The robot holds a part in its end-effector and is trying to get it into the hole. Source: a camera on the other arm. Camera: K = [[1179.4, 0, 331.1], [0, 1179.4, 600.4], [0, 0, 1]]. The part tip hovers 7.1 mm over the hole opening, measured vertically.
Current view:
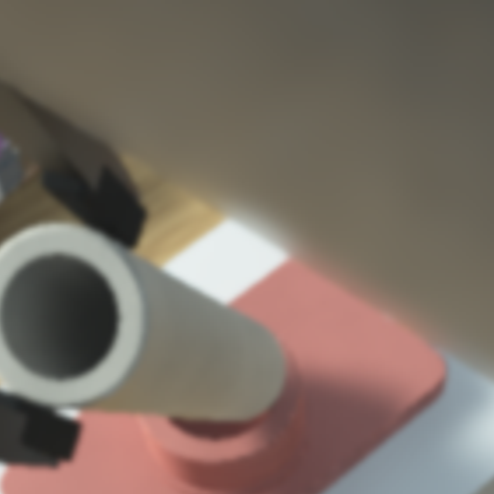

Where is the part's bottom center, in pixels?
(234, 368)
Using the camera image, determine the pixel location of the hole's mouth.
(217, 387)
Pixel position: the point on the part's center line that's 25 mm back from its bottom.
(215, 362)
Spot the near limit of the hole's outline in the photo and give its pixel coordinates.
(227, 439)
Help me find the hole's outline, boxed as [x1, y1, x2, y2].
[157, 335, 278, 440]
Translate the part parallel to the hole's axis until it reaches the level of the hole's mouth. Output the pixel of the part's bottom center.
(236, 382)
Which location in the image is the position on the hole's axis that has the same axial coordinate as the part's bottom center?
(214, 373)
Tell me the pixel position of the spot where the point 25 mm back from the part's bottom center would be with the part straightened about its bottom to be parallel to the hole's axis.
(224, 313)
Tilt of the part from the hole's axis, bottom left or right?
Right
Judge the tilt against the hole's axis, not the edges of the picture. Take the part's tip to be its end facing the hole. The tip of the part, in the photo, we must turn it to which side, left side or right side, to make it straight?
left
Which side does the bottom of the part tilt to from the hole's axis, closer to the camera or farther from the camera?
Farther
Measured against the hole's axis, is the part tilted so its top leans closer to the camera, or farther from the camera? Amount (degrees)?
28° closer
